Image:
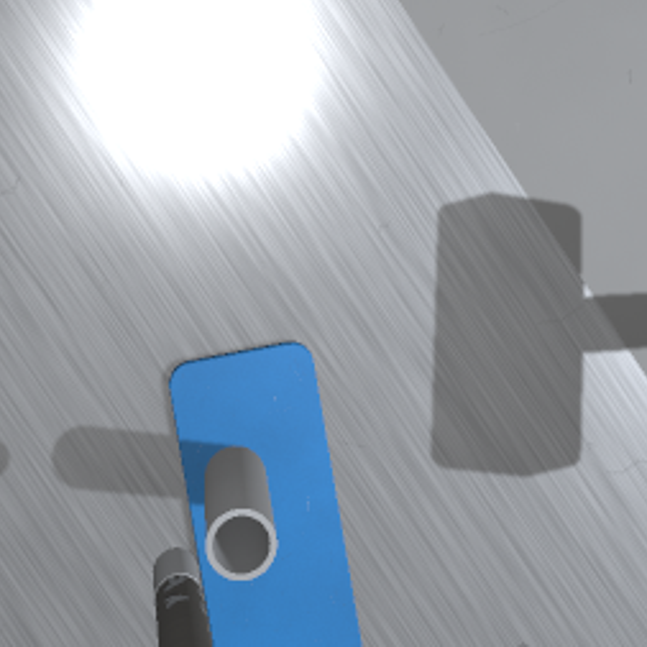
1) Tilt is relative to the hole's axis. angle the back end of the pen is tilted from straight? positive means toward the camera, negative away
+1.8°
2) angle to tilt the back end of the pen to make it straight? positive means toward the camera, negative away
-1.8°
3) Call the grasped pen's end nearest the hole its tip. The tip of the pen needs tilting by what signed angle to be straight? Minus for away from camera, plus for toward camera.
+1.8°
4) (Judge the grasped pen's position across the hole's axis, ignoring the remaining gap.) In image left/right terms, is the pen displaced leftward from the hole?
Yes
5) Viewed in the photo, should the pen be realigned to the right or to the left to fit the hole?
Right
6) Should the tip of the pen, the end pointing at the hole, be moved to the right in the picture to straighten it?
Yes
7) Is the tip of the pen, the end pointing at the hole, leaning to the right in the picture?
No
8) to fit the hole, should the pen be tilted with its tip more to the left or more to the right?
right
